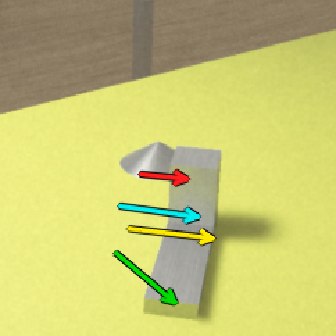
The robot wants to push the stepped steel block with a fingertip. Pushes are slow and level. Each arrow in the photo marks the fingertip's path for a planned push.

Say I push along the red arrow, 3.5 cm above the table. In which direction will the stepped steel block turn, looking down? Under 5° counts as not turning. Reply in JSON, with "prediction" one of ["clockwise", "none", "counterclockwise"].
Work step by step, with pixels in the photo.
The push goes from [140, 174] to [186, 178].
In the photo, it goes mostly right.
The center of mass is at [190, 217]. Projected to the push's height, it's at [190, 202].
The push's line passes above the center of mass.
Pushing right, above the center of mass, turns it clockwise.
Answer: {"prediction": "clockwise"}
